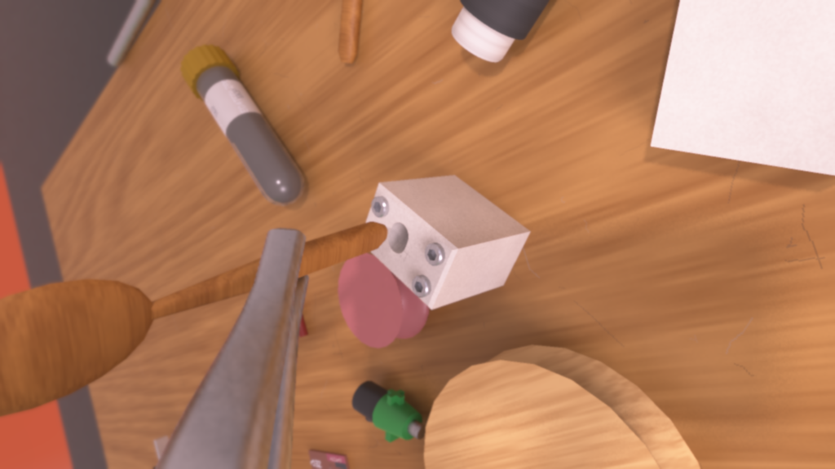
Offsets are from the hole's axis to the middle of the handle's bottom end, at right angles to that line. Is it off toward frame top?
Yes

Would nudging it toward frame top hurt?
Yes

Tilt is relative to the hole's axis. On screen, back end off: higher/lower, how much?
Lower, 6.4°

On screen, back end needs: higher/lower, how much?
Higher, 6.4°

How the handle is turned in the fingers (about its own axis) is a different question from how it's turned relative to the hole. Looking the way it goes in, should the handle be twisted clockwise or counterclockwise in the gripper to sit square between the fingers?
It should be twisted clockwise in the gripper.

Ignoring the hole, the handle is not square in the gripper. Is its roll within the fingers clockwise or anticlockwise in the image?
Anticlockwise

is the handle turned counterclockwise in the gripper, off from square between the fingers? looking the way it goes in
yes

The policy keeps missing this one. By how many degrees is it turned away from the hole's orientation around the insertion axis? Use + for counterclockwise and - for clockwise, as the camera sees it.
7.6°

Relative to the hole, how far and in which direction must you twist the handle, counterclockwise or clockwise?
Twist it 7.6° clockwise.

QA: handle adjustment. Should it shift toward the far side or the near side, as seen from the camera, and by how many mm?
Far side, 2.8 mm

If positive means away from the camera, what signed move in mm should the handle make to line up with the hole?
+2.8 mm

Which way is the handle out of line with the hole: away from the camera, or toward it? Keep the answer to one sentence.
It is out of line toward the camera.
